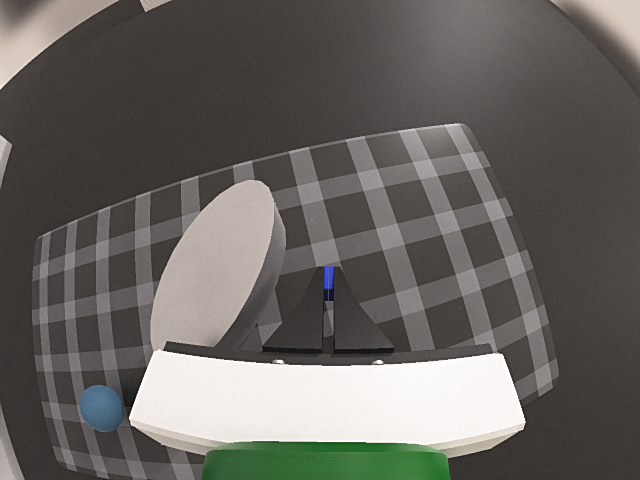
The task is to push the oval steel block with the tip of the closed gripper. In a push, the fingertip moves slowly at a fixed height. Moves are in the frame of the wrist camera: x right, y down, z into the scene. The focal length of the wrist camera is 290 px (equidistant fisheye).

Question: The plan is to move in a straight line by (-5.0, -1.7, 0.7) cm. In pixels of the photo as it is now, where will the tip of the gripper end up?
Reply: (235, 238)

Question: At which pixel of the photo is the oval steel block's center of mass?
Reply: (223, 279)

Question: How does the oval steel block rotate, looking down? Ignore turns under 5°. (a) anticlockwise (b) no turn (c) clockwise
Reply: a
